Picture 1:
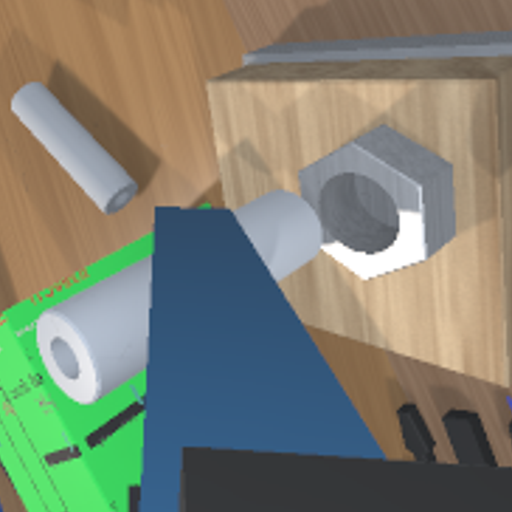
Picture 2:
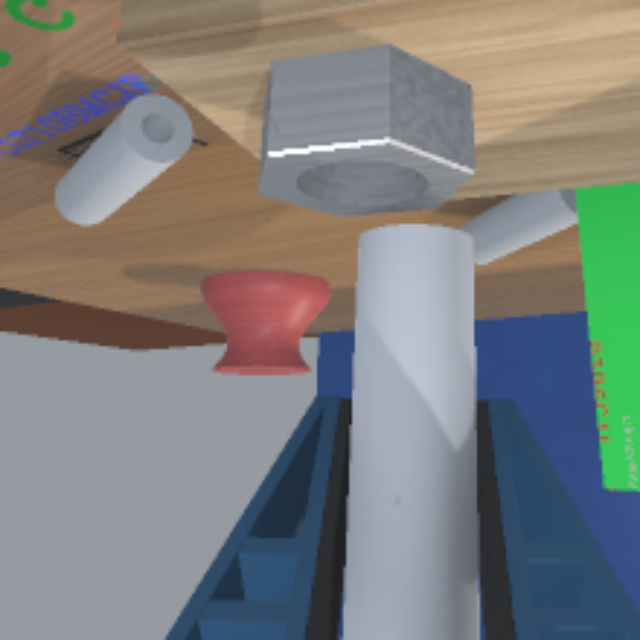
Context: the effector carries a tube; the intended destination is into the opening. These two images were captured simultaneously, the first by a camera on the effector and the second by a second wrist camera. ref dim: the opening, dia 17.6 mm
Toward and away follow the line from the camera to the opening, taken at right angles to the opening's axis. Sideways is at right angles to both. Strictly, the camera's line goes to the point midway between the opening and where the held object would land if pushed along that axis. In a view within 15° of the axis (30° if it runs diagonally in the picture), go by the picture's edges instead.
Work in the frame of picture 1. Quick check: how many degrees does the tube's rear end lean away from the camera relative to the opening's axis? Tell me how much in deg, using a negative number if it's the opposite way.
-1.1
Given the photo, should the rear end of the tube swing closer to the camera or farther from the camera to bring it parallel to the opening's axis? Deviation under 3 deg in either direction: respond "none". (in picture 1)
none
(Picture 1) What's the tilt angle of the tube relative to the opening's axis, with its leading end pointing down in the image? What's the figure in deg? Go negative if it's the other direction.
0.9
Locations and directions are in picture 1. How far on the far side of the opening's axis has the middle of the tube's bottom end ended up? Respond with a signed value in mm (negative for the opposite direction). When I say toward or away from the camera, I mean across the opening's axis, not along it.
13.5
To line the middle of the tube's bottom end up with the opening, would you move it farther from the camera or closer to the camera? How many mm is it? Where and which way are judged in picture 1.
Closer, 13.5 mm
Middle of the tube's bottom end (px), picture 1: (287, 226)
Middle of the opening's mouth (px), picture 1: (357, 213)
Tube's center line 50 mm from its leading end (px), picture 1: (119, 325)
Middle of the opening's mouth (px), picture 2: (362, 185)
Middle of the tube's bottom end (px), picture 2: (415, 240)
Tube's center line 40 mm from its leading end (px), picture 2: (412, 544)
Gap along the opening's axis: 4.1 mm
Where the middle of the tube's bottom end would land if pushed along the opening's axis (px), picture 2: (415, 213)
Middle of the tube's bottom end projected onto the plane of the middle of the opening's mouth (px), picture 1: (298, 219)
